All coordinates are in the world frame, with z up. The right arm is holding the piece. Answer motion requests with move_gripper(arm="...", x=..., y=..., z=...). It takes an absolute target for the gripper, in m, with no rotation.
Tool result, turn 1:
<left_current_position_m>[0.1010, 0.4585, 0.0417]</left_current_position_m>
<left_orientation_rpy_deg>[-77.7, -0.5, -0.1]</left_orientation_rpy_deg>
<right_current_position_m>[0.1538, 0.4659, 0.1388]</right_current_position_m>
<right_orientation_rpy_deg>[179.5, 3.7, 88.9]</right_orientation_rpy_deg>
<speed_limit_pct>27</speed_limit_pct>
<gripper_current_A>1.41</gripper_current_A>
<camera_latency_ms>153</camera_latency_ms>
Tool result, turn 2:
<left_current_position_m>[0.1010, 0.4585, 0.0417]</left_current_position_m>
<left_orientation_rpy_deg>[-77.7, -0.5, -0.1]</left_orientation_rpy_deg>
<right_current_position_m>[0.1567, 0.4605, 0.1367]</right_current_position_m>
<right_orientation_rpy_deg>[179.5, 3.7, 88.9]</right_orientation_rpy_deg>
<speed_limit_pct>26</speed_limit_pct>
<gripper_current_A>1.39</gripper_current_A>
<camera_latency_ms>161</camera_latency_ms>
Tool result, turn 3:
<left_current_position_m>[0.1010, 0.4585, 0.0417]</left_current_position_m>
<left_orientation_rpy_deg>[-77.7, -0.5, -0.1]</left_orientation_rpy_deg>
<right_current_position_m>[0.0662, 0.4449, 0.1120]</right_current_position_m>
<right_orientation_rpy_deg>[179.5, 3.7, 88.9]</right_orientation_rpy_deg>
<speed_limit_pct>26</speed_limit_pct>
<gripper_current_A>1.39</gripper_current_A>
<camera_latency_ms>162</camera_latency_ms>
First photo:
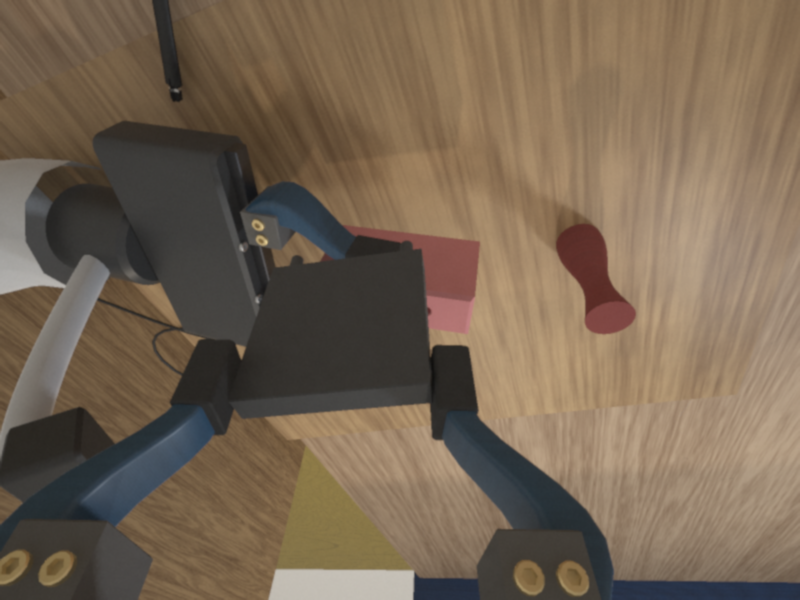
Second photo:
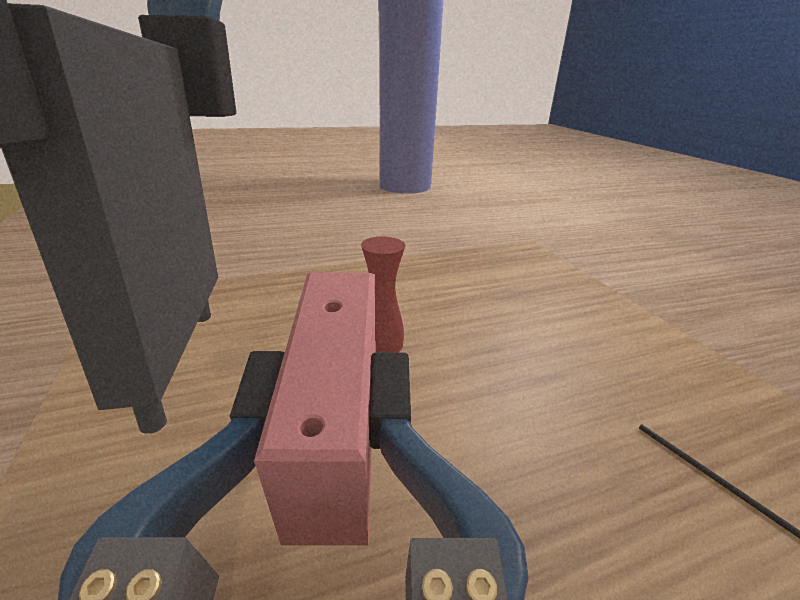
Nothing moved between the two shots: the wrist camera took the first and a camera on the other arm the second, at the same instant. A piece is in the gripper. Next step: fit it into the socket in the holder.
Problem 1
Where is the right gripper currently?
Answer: [0.0662, 0.4449, 0.1120]

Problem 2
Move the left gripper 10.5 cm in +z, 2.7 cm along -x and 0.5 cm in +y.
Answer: move_gripper(arm="left", x=0.0740, y=0.4635, z=0.1467)
